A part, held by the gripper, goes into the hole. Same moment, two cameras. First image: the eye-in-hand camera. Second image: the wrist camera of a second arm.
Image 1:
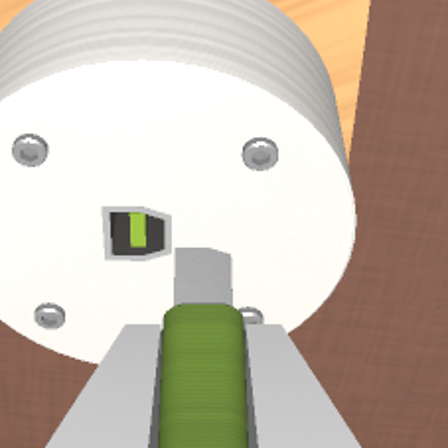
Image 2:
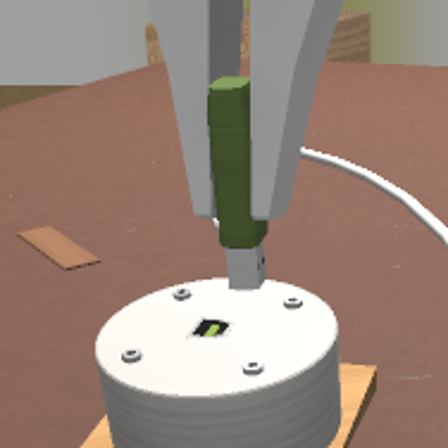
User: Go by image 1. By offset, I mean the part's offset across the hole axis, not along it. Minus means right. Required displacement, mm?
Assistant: 9 mm

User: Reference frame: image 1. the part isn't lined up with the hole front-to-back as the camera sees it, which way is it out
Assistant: forward, toward the camera

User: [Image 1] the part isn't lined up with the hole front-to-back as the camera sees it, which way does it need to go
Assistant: back, away from the camera

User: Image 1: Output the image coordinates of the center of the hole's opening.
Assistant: [137, 234]

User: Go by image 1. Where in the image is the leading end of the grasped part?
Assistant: [203, 268]

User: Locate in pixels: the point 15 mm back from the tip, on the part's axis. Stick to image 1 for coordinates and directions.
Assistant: [203, 353]

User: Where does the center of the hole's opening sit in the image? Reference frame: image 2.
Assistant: [211, 328]

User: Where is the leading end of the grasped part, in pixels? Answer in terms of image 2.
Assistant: [248, 283]

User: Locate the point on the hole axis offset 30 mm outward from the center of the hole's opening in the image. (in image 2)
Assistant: [198, 217]

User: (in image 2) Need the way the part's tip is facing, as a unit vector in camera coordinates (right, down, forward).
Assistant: [0.06, 0.86, 0.50]

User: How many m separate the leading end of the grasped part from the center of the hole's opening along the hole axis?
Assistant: 0.011 m

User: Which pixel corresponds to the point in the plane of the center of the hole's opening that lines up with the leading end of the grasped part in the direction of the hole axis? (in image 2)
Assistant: [252, 323]

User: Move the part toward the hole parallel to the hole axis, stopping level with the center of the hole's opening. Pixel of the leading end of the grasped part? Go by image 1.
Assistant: [203, 213]
